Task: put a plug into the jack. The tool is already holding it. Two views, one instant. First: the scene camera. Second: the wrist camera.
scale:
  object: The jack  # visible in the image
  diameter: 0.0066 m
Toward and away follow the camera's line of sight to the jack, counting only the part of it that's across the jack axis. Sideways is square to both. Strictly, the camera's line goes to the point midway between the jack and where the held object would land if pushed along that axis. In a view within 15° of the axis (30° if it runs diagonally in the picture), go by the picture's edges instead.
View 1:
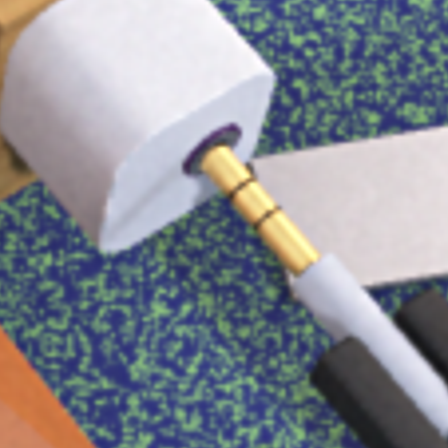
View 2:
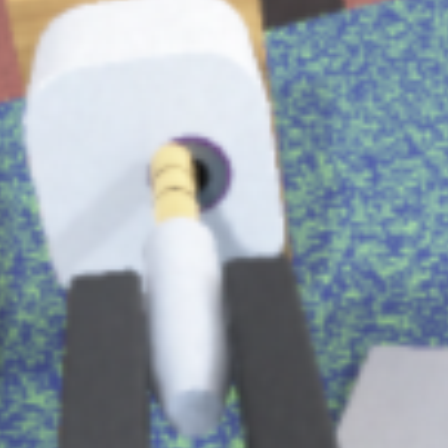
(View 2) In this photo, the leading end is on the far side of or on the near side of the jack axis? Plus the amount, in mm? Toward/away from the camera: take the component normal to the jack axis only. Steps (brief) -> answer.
View 2: leading end at (170, 160), jack at (190, 176)
View 1: leading end at (211, 153), jack at (213, 152)
Let g be the gap along the axis, d the offset away from view 2's camera, and s the offset to the right in view 2
s ≈ -2.9 mm
In view 2 it looks -3.0 mm out along the axis: 0.4 g + 0.92 d + 0.02 s = -3.0
In view 1 it looks -0.1 mm out along the axis: 0.95 g + 0.28 d + 0.16 s = -0.1
Solving: g = 1.5 mm, d = -3.9 mm
So: Near side, 3.9 mm

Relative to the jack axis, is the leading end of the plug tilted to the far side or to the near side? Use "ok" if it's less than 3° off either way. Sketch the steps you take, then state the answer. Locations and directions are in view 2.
If it were straight, the plug would be seen about 23° from end-on
It's seen about 25° from end-on
Its back end leans 25 - 23 = 2° to the far side, so its leading end points to the near side
So: ok
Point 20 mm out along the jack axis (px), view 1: (280, 228)
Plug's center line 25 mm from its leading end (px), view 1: (295, 252)
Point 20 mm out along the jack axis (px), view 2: (196, 230)
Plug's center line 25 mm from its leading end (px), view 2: (177, 233)
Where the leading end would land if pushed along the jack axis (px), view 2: (170, 156)
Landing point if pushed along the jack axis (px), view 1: (206, 148)
